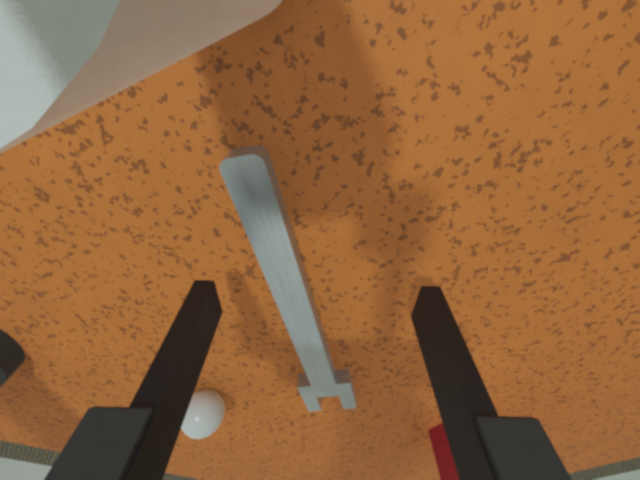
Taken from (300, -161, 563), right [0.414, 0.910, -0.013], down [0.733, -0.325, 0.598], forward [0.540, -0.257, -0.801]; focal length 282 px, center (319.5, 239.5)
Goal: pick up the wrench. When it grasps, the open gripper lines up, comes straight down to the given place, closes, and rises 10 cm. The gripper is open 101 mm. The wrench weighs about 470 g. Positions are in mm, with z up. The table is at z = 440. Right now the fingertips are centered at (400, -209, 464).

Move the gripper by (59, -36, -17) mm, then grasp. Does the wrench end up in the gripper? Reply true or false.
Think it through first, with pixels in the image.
Open fingertips: (235, 343) and (378, 347)
Their height above the table: 7 mm
Way in: clear.
The fingers overlap it by 4 mm from their tips.
Width at the pads: 24 mm
Once gripped, the pads press on it head-on.
Weight: about 470 g
Center of mass: (307, 333), 12 mm horizontally from the middle of where it's gripped
The pads can hold that.
Answer: true

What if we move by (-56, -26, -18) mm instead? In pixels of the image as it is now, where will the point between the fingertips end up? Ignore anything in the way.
(220, 212)
